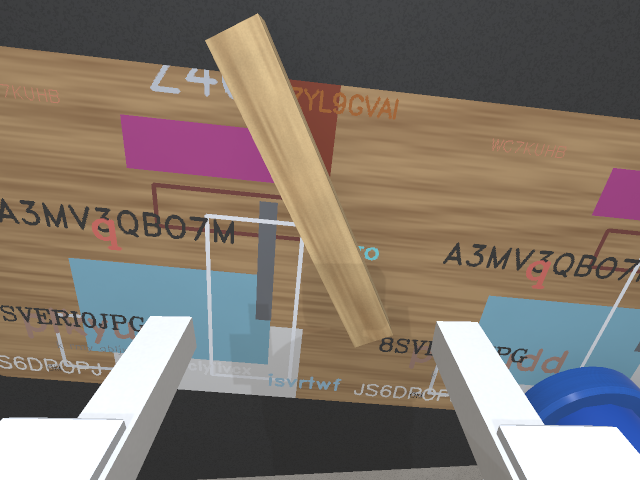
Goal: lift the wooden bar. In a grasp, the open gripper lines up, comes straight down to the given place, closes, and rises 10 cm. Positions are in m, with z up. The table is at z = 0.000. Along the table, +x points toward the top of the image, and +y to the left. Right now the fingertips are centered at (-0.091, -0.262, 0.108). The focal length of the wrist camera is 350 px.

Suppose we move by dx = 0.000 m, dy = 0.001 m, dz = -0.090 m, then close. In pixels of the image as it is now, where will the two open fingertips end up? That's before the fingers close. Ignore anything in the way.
(250, 212) and (376, 215)

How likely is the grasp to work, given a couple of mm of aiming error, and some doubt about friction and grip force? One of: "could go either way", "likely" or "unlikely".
could go either way
